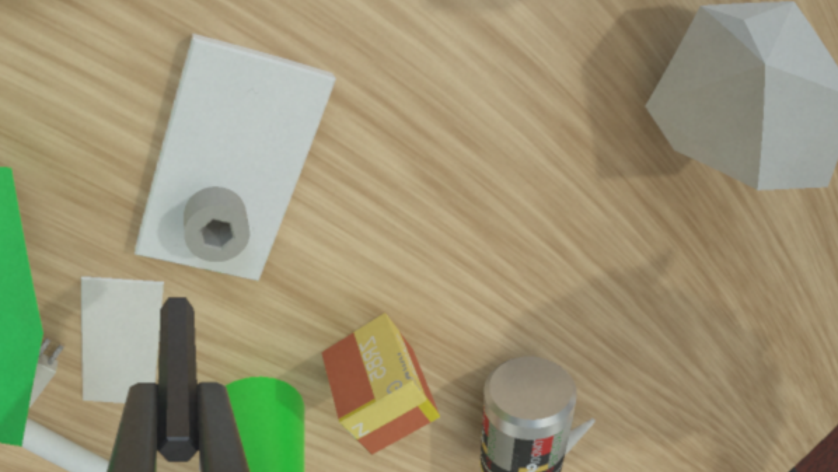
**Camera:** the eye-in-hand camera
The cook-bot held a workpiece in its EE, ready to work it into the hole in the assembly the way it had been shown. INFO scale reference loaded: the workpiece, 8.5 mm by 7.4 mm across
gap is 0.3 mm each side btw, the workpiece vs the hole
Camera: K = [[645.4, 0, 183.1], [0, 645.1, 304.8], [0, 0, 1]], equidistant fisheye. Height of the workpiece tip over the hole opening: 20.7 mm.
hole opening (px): [217, 234]
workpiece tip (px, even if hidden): [177, 307]
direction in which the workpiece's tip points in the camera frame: [-0.01, -0.59, 0.81]
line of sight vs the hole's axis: 31 deg
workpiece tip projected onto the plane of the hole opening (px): [177, 262]
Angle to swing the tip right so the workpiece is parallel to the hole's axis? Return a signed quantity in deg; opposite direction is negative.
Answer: 0
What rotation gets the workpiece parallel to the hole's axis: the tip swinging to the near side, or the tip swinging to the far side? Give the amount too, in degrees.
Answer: 0 deg
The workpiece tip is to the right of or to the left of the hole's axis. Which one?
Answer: left
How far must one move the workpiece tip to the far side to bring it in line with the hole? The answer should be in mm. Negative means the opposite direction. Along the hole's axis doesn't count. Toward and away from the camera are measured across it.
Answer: -8.4
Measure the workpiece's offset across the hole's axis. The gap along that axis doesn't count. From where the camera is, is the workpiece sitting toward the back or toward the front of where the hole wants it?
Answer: back
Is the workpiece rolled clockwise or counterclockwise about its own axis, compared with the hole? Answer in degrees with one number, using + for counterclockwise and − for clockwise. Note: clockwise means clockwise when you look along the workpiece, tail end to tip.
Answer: 15
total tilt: 1 deg
